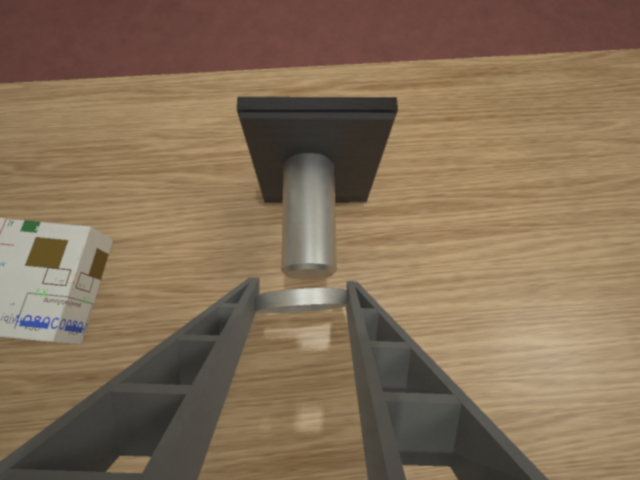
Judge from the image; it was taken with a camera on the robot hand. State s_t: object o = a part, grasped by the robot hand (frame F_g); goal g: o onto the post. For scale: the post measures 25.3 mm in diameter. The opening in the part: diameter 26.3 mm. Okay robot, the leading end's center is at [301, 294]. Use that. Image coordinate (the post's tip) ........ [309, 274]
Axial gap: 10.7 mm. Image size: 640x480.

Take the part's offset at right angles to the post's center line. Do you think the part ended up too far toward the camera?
Yes

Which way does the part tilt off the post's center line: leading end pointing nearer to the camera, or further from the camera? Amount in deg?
Nearer, 3.6°

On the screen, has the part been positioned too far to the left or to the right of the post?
It has been positioned too far to the left.

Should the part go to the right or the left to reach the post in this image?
The right

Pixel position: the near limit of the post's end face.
[309, 269]

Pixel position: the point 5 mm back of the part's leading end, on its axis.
[302, 306]

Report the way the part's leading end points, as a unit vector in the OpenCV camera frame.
[-0.07, -0.96, 0.27]

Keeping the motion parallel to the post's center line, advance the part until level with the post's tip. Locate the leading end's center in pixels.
[301, 269]

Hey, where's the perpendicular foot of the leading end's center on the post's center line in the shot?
[309, 298]
